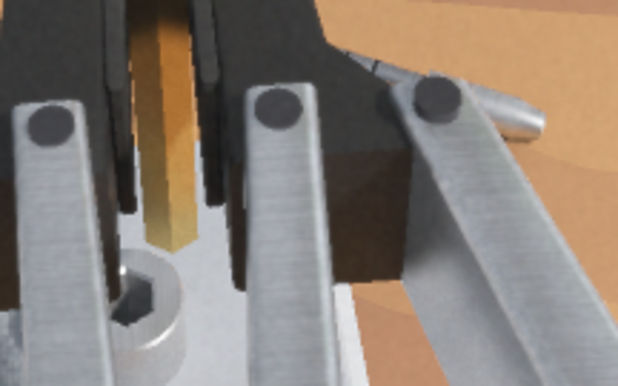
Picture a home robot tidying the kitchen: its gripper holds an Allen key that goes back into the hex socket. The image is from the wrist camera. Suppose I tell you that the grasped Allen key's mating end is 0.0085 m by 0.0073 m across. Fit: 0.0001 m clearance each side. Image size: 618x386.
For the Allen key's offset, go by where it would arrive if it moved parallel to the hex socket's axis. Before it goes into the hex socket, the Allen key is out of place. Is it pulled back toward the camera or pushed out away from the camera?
Pushed out
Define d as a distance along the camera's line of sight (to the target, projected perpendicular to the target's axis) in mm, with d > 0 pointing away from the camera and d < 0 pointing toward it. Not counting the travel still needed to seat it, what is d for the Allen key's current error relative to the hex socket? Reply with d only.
1.7
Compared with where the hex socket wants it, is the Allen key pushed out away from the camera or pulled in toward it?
Pushed out
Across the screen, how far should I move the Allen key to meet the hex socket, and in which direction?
7.2 mm to the left
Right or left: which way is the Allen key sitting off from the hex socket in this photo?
right
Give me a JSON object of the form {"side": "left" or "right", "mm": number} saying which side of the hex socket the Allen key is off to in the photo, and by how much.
{"side": "right", "mm": 7.2}
